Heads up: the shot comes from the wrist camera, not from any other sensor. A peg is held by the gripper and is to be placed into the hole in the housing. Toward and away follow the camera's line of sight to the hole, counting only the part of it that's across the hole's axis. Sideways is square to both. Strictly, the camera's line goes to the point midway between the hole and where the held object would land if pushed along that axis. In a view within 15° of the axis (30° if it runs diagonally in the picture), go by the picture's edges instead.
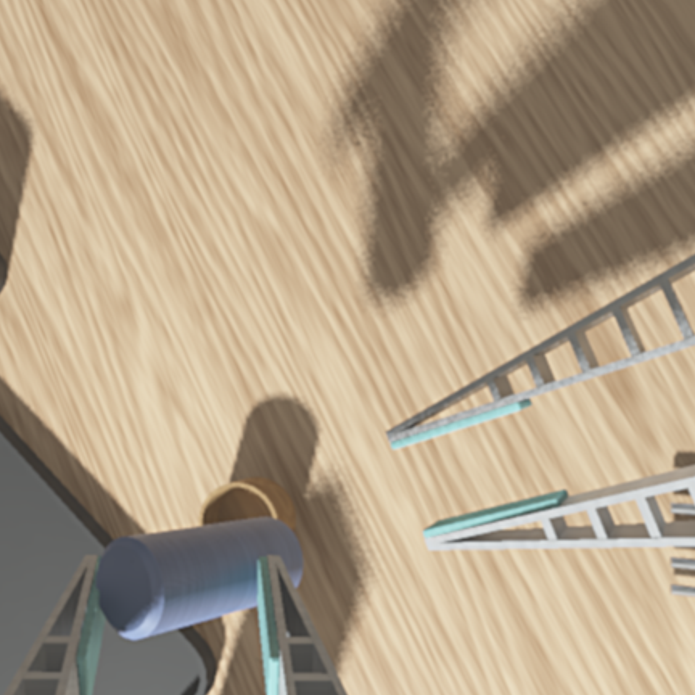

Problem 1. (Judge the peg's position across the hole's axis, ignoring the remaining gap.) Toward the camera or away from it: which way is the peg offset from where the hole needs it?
Toward

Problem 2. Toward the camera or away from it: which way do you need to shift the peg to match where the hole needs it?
Away

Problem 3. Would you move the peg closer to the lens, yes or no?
No

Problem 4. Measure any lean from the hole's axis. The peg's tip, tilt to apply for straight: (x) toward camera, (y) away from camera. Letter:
y

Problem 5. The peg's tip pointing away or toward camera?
toward

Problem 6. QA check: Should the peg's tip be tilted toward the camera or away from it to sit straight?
The tip should be tilted 17° away from the camera.

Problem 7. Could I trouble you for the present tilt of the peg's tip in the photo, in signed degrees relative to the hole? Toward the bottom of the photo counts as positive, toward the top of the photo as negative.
+11°

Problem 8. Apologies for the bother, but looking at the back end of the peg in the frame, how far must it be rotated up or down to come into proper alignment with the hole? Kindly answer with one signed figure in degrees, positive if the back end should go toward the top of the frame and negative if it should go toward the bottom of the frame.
-11°

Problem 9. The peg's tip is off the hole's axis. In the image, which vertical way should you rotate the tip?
Up

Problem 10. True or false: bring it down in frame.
False
